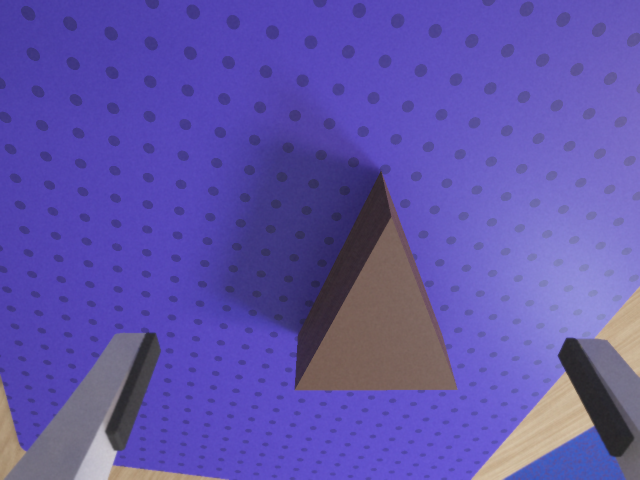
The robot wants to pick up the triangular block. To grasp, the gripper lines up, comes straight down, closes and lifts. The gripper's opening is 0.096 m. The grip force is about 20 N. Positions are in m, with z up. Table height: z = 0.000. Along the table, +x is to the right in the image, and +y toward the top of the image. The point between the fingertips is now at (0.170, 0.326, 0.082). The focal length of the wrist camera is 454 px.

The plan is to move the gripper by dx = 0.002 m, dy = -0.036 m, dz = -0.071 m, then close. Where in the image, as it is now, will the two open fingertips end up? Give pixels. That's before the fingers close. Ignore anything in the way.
(231, 268) and (465, 271)

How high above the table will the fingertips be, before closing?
0.011 m

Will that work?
Yes.

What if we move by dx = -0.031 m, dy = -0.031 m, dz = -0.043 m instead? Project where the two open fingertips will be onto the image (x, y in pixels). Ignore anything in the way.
(125, 308) and (394, 311)

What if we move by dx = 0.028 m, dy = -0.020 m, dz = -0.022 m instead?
(287, 331) and (603, 335)

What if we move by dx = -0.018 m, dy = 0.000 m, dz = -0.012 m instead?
(104, 304) and (471, 308)

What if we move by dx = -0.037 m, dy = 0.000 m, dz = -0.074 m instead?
(118, 188) and (376, 191)

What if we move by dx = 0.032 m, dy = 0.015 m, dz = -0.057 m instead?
(299, 173) and (598, 176)

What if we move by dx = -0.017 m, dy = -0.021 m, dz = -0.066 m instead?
(177, 246) and (427, 249)

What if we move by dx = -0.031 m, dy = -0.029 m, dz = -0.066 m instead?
(146, 261) and (388, 264)

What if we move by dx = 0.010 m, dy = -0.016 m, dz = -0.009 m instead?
(218, 356) and (566, 360)
